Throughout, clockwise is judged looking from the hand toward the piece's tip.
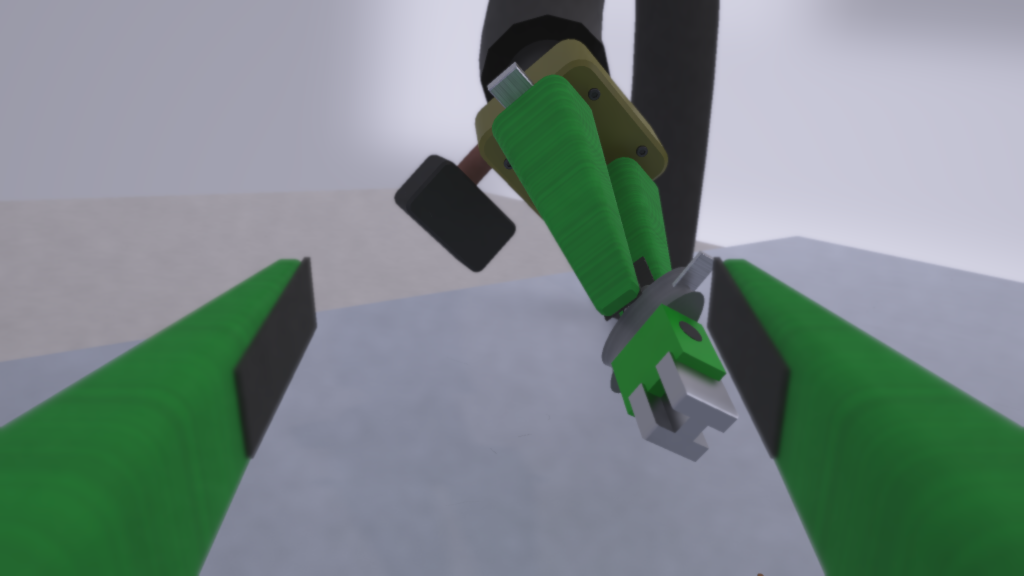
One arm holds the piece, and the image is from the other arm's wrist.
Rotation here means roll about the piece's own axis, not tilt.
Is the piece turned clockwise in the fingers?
Yes
